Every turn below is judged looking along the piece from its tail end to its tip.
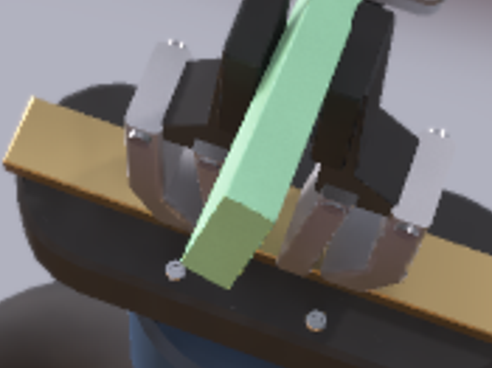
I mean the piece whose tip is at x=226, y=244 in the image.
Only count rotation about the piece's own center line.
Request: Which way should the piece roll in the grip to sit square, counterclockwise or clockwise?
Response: clockwise

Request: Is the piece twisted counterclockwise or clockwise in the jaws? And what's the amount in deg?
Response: counterclockwise, 13°
